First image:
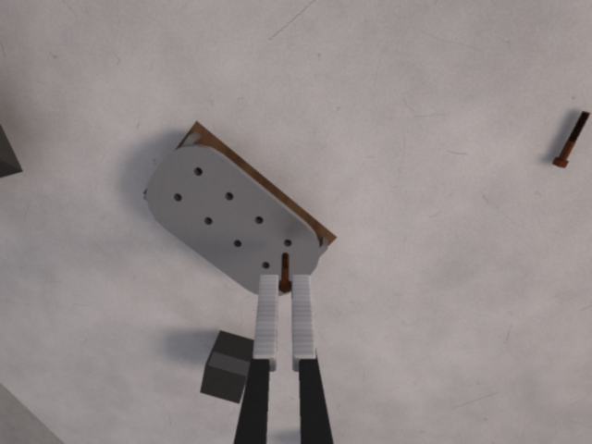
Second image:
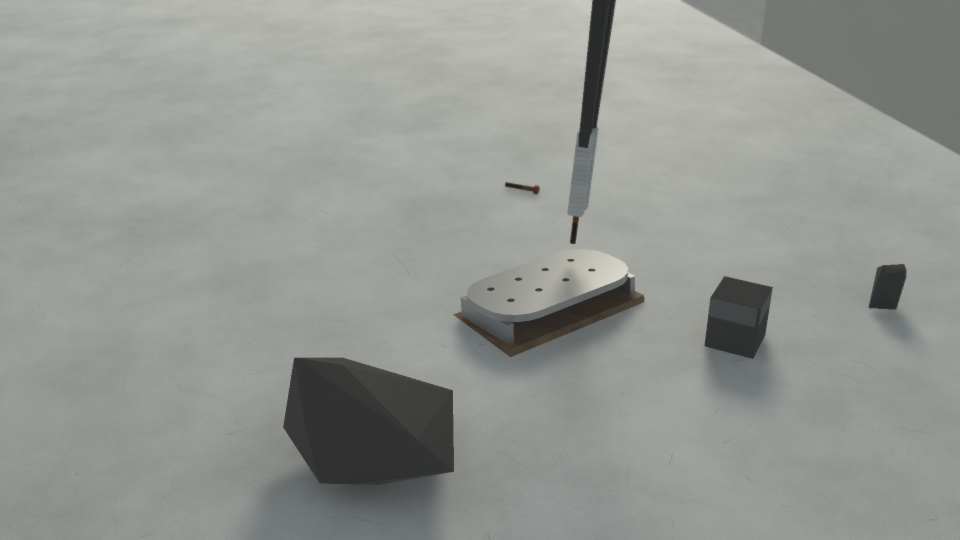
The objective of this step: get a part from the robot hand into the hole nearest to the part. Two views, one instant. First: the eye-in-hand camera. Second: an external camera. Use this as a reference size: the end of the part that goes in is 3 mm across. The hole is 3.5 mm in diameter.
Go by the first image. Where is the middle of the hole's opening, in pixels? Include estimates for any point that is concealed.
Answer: (287, 243)

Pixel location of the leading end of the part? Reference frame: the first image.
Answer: (285, 255)

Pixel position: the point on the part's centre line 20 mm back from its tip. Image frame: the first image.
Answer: (285, 287)

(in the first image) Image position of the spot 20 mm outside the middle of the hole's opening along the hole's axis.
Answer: (282, 266)

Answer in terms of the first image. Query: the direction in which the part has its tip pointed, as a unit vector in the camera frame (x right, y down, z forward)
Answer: [-0.02, -0.51, 0.86]

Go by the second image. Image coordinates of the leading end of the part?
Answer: (572, 243)

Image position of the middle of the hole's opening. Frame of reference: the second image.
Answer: (570, 260)

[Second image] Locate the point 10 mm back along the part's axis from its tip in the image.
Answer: (575, 223)

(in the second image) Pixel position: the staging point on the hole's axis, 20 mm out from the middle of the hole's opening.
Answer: (570, 221)

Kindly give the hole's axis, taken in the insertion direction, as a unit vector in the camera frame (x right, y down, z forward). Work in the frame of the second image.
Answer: [0.05, 0.91, 0.41]

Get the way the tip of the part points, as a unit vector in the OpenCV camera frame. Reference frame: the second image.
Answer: [-0.09, 0.94, 0.34]

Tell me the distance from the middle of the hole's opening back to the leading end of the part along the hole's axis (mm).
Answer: 8.9 mm

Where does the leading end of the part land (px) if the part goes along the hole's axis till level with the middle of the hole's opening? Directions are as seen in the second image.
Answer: (572, 260)

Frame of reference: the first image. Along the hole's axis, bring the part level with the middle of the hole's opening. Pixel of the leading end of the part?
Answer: (287, 245)

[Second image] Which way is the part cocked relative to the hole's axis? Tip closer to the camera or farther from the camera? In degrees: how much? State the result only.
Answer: Closer, 5°

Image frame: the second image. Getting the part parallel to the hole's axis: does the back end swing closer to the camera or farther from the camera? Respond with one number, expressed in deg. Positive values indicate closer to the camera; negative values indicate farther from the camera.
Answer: 5

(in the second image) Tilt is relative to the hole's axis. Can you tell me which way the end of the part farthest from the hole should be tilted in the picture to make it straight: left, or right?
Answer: Left

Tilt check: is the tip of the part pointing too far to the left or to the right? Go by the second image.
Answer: left

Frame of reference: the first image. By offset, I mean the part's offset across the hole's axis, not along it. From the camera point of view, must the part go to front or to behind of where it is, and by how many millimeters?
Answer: To front, 1.0 mm

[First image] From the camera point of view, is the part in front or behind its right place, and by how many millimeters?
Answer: Behind, 1.0 mm
